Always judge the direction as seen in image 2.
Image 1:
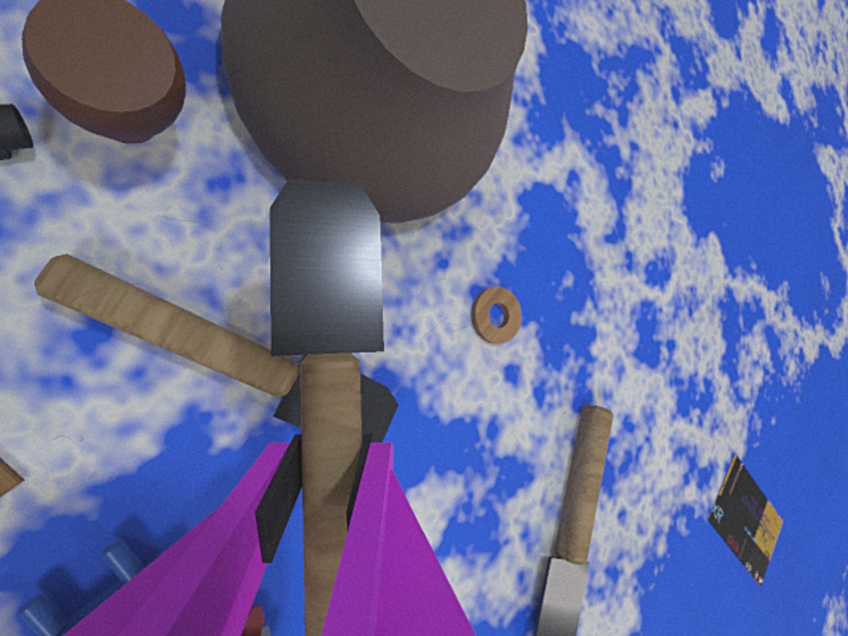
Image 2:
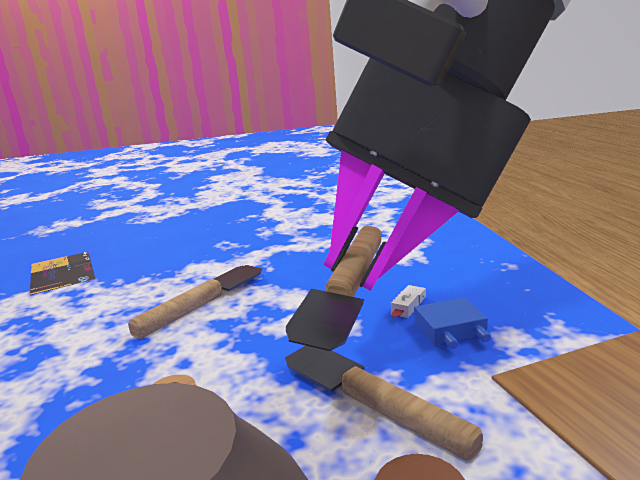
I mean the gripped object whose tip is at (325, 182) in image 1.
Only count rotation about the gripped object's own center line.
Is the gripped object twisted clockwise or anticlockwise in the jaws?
anticlockwise
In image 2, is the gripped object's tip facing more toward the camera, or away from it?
toward
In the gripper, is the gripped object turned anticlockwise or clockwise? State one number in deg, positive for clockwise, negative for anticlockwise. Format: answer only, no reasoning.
-19
